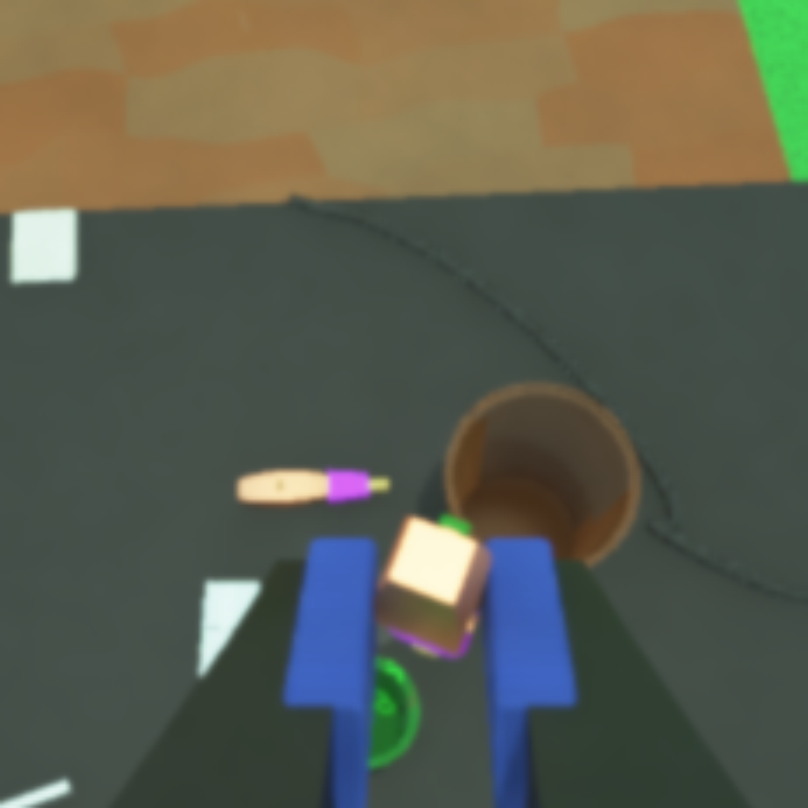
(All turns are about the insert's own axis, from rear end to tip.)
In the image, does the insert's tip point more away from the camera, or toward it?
Away

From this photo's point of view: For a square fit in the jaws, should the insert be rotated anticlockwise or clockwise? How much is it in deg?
21.2 degrees anticlockwise

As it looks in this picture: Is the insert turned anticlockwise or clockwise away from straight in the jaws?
Clockwise
